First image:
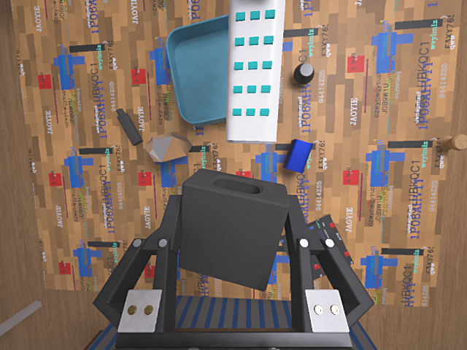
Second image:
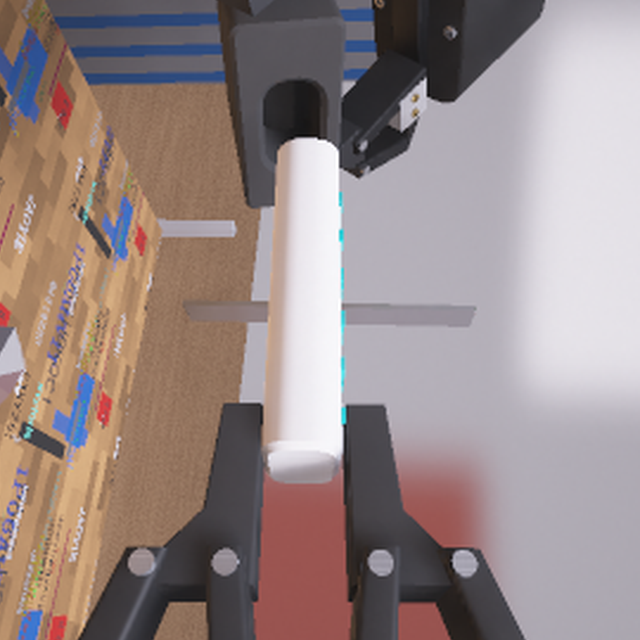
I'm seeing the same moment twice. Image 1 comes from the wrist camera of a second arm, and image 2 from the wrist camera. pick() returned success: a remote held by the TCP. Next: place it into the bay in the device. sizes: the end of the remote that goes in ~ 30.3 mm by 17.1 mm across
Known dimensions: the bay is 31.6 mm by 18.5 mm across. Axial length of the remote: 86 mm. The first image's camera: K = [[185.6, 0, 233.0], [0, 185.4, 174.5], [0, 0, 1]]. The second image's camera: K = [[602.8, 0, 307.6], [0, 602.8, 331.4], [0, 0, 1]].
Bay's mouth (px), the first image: [236, 183]
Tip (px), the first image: [250, 143]
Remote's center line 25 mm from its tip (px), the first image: [252, 100]
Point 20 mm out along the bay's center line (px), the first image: [241, 154]
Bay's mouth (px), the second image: [293, 129]
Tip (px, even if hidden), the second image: [308, 174]
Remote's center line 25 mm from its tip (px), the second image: [306, 244]
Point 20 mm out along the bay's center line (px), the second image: [303, 169]
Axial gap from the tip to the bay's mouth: 28 mm
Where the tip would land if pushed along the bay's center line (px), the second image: [292, 117]
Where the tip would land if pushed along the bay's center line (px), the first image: [243, 184]

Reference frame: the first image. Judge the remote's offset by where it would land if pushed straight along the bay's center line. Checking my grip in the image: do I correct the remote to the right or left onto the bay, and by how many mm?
Left, 4 mm

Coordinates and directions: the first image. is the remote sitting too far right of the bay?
yes

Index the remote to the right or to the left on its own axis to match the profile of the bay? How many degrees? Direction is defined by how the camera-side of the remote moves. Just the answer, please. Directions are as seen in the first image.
1° left

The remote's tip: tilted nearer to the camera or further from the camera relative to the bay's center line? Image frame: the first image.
Nearer

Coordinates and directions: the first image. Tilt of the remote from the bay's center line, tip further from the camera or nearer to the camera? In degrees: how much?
12° nearer

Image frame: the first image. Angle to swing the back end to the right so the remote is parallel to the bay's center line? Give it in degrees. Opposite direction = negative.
7

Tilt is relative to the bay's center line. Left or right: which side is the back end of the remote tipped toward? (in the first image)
Left

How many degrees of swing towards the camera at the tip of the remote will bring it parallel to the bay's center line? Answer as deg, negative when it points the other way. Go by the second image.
-6

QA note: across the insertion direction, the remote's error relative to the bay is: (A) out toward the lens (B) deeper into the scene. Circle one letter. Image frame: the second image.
A

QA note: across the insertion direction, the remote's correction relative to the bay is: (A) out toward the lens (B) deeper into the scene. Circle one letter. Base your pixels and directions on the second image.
B
